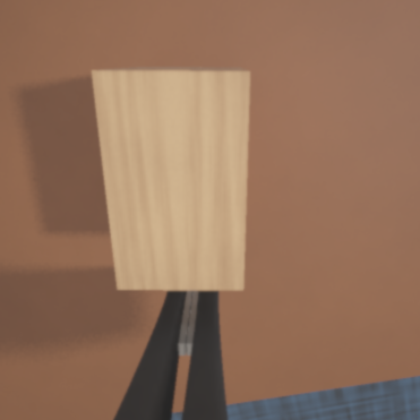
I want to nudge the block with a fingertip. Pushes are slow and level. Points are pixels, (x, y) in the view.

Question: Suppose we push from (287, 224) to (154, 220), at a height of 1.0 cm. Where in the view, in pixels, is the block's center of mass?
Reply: (186, 164)

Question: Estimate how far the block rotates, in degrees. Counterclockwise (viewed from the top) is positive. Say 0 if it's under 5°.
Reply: -54
